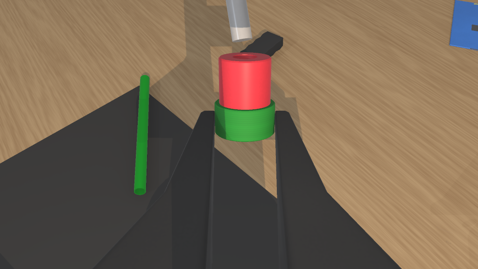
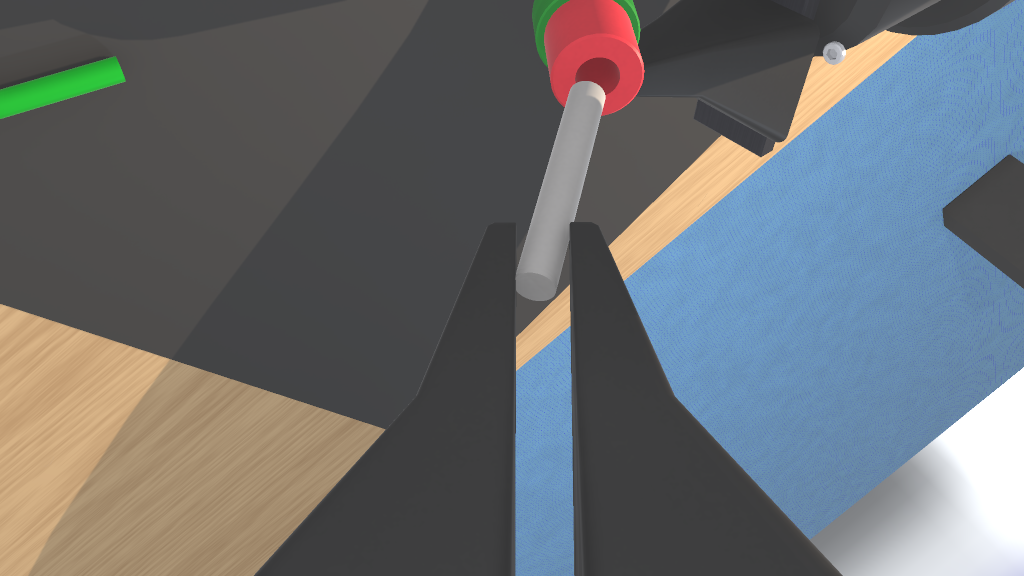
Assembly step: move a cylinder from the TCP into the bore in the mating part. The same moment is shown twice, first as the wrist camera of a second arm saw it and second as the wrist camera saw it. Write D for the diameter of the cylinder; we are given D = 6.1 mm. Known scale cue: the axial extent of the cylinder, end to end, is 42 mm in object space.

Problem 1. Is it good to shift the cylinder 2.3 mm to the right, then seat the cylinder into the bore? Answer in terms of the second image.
Not yet. Swing the cylinder's tail end 17.5° to the right and 4.1° nearer to the camera, pivoting on its leading end. Then make that move, and push it straight in.
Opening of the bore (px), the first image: (245, 56)
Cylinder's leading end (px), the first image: (242, 40)
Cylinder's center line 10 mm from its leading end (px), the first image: (237, 6)
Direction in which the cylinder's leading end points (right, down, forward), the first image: [0.16, 0.98, 0.07]
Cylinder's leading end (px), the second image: (587, 95)
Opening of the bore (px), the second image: (597, 77)
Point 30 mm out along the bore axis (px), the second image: (622, 183)
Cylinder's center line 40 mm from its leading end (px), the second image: (537, 276)
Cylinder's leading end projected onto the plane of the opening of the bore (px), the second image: (584, 81)
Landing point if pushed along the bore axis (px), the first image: (242, 55)

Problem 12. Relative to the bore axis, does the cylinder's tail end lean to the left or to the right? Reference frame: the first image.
Left

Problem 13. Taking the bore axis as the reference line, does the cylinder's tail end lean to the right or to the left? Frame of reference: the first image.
Left
